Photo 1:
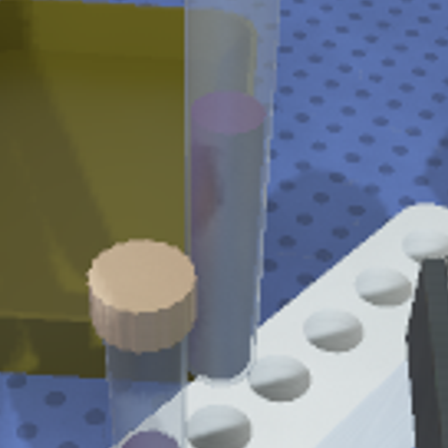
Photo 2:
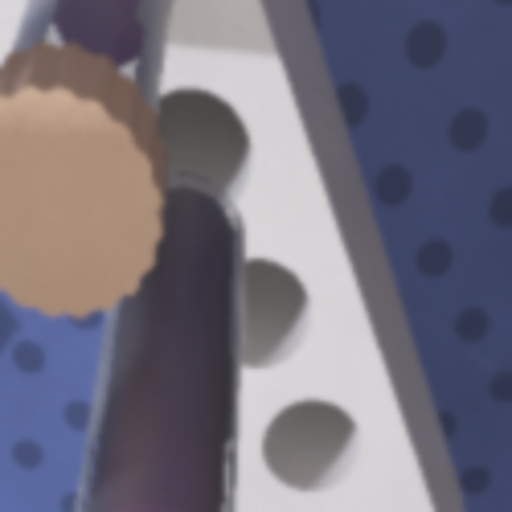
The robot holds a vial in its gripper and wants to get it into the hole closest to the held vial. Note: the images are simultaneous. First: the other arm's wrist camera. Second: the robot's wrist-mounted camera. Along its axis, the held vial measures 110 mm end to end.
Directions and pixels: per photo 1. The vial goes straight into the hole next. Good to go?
Yes. It's lined up and straight, so guide it straight in.
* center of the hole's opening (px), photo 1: (218, 430)
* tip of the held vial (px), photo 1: (219, 362)
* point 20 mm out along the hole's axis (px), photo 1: (220, 369)
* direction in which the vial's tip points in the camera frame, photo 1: [-0.05, 0.67, 0.74]
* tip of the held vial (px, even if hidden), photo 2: (184, 238)
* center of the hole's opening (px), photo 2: (192, 157)
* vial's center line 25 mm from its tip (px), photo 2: (172, 352)
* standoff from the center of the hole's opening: 22 mm
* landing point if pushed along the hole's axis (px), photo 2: (192, 155)
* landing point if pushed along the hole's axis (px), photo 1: (217, 430)
